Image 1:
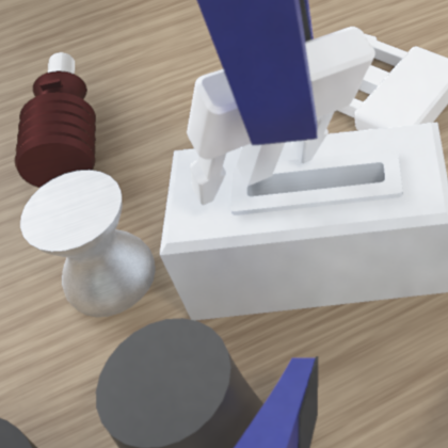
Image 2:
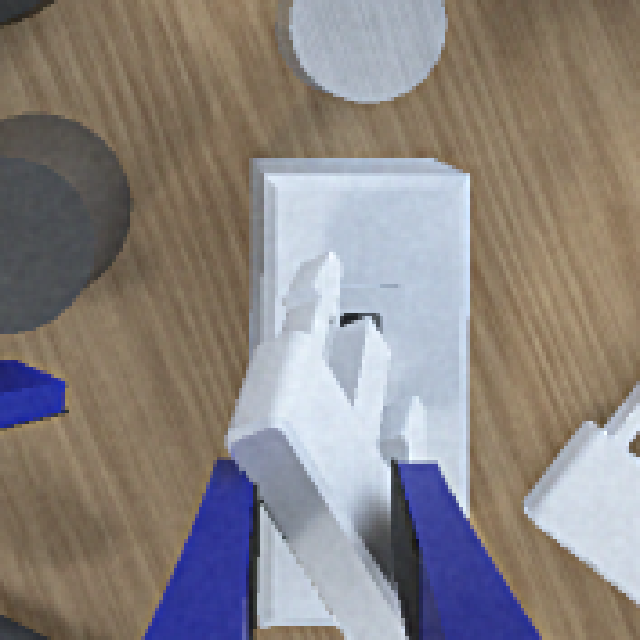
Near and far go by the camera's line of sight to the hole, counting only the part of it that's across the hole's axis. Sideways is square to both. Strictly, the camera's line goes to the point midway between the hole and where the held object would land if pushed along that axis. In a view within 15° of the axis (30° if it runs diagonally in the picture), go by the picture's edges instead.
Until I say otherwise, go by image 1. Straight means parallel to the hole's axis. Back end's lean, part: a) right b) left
a

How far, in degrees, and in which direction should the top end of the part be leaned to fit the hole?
16° to the left

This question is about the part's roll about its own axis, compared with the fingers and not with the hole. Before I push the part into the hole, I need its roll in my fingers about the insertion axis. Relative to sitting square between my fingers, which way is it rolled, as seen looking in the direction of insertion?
Counterclockwise

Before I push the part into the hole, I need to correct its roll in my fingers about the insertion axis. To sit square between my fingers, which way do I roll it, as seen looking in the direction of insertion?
Clockwise

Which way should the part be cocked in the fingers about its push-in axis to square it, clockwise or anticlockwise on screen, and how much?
clockwise, 29°

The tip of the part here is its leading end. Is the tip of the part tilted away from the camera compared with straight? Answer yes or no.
yes

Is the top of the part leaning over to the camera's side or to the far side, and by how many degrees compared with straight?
To the camera's side, 17 degrees.

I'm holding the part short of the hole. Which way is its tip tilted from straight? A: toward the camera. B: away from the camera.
B

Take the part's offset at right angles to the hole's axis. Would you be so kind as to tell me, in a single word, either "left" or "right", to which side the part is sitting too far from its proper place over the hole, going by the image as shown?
left

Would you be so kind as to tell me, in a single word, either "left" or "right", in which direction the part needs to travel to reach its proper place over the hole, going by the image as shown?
right

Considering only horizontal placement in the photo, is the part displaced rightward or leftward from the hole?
It's displaced leftward.

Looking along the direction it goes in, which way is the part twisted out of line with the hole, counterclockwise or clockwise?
It's twisted 29° counterclockwise out of line.

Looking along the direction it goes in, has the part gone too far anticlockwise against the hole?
Yes
